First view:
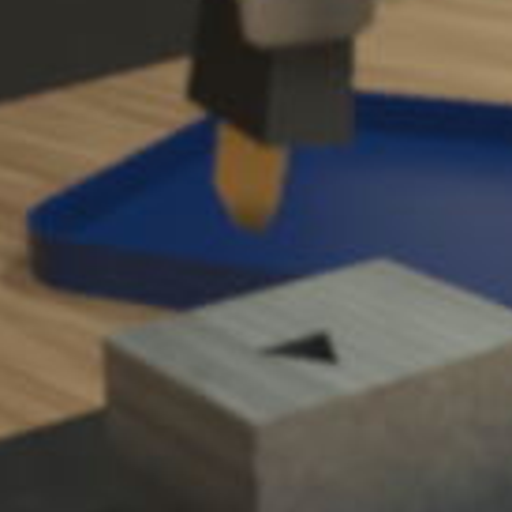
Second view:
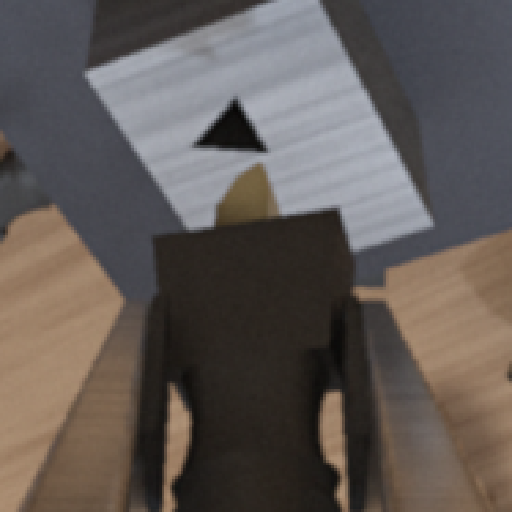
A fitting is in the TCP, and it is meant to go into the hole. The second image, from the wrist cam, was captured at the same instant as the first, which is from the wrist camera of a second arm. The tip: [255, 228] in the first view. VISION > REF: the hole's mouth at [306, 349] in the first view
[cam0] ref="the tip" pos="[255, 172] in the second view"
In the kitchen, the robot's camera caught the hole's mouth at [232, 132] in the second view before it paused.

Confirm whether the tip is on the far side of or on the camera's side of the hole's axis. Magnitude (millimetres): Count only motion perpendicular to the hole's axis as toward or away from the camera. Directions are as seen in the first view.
Far side, 1.5 mm
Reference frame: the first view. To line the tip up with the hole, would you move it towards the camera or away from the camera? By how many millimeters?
Towards, 1.5 mm
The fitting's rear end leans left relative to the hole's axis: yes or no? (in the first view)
No
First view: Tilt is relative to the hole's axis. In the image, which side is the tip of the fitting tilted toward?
Left
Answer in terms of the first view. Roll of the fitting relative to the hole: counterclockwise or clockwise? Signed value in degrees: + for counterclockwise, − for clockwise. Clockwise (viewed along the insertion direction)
-11
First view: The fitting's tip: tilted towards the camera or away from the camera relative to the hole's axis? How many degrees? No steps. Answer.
Towards, 1°
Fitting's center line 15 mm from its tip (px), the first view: [270, 62]
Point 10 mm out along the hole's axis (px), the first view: [305, 245]
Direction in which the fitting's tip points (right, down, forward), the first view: [-0.06, 0.92, 0.38]
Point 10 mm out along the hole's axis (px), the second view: [230, 195]
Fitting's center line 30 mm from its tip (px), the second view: [255, 437]
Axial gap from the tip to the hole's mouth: 11.1 mm
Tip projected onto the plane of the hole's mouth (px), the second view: [255, 101]
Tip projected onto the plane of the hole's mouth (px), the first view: [257, 343]
